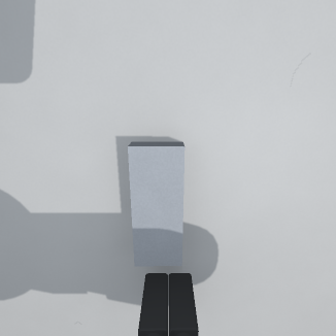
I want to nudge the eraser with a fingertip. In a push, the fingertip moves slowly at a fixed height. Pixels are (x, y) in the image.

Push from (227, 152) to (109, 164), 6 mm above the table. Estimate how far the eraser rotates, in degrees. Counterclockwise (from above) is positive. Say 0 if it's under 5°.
64
